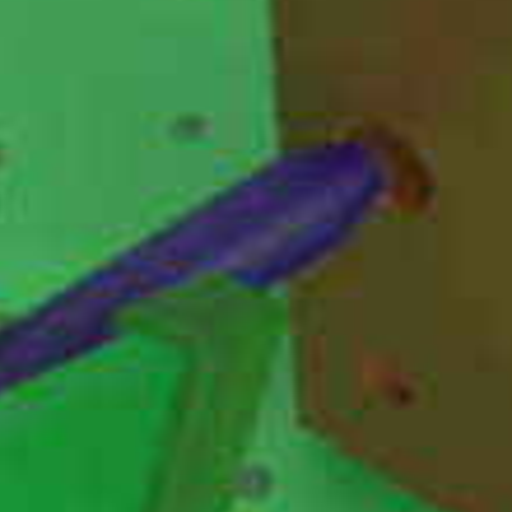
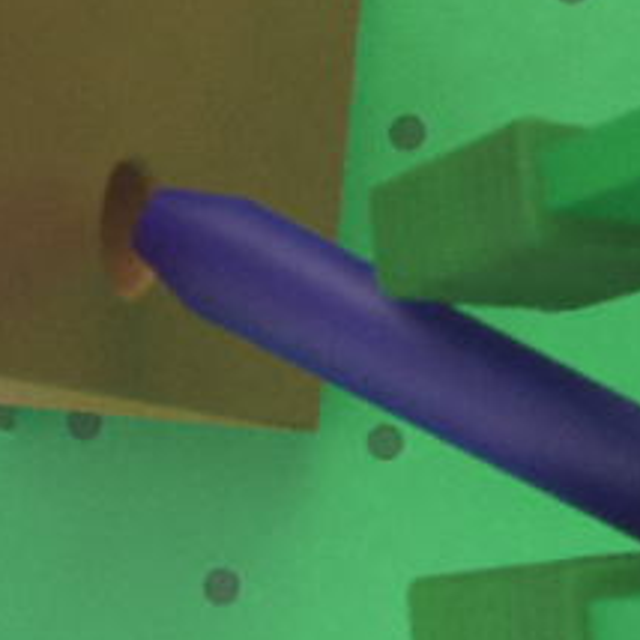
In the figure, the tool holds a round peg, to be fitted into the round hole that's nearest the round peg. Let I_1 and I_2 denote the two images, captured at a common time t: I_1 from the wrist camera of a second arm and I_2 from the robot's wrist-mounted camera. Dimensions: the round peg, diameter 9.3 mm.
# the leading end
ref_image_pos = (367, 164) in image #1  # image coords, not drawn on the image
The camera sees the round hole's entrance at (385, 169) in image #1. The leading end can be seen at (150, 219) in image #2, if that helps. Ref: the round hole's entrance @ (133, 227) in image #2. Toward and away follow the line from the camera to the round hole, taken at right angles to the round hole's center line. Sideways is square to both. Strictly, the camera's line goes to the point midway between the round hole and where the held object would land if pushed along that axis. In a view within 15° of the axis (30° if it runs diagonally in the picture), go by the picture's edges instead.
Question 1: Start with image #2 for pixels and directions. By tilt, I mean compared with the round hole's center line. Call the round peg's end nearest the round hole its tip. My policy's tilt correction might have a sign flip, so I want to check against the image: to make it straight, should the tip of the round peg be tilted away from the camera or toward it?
The tip should be tilted away from the camera.

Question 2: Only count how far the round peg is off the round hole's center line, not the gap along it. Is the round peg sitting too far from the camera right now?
No

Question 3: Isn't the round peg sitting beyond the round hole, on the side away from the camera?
No

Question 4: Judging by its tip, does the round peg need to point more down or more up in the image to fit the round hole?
down

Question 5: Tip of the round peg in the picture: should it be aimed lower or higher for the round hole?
lower
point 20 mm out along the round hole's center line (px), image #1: (248, 320)
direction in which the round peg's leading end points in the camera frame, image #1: [0.82, -0.51, 0.27]
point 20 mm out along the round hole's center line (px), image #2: (392, 248)
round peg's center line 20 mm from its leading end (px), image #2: (396, 347)
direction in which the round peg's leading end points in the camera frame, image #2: [-0.89, -0.46, -0.08]
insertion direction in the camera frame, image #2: [-0.99, -0.09, 0.08]
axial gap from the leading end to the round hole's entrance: 2.8 mm
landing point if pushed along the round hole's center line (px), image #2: (112, 216)
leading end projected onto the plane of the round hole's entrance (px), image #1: (386, 144)

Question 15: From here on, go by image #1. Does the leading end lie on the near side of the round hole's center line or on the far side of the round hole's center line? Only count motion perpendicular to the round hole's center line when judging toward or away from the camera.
near side

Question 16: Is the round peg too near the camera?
Yes
